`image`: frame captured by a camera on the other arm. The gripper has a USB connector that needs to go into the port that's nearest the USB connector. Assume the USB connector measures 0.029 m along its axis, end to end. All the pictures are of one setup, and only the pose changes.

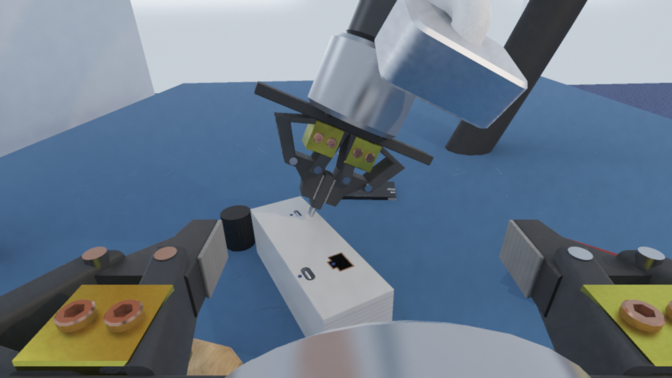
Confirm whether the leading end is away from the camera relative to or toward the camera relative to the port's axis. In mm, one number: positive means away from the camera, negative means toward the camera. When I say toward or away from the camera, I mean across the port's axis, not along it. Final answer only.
-8.5
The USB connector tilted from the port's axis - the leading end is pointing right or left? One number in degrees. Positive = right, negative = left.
-26
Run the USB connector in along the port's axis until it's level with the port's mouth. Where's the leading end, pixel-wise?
(310, 219)
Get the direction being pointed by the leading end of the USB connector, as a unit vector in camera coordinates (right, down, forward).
[-0.40, 0.88, 0.27]

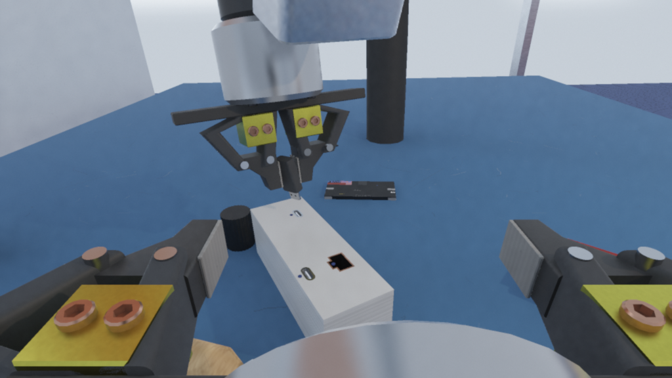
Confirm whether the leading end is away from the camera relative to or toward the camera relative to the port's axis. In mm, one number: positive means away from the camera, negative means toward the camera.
+1.4
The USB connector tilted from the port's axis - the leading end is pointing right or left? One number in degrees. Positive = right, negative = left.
+10
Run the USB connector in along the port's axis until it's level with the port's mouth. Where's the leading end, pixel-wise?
(297, 212)
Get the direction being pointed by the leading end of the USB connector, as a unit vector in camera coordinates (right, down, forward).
[0.20, 0.83, 0.53]

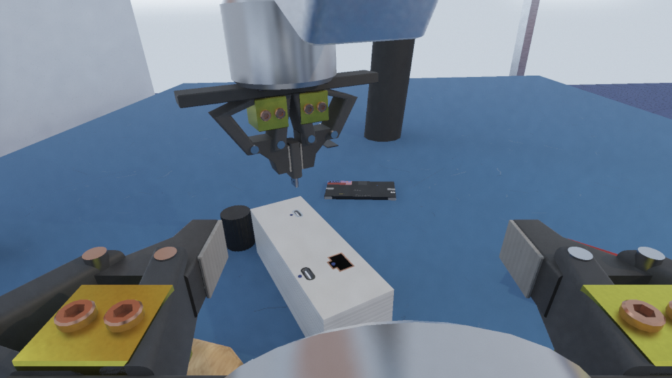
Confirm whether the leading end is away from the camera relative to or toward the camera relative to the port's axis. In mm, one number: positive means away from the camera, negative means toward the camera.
0.0
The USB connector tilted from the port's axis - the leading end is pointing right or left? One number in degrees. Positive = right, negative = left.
0
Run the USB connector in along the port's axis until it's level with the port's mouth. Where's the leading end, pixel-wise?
(297, 213)
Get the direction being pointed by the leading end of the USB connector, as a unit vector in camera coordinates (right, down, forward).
[0.03, 0.89, 0.46]

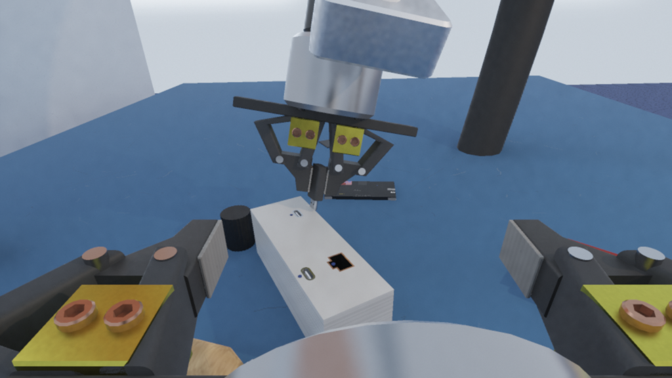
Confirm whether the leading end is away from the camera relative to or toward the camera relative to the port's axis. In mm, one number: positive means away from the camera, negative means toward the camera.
+2.9
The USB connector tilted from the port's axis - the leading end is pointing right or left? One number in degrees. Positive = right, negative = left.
-13
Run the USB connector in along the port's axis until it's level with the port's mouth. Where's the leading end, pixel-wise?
(313, 209)
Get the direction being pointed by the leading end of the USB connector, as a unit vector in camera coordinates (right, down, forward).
[-0.17, 0.95, 0.26]

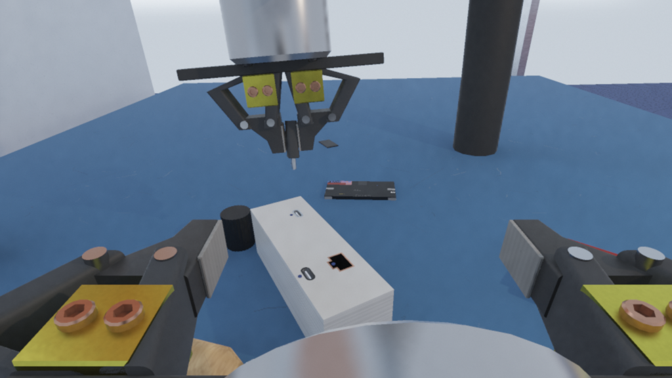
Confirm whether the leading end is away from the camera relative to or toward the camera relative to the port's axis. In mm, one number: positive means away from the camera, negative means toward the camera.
+2.7
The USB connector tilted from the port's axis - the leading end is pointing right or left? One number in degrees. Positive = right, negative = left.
-1
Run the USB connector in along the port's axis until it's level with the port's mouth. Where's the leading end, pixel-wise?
(297, 211)
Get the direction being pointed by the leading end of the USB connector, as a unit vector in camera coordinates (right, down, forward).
[0.04, 0.97, 0.22]
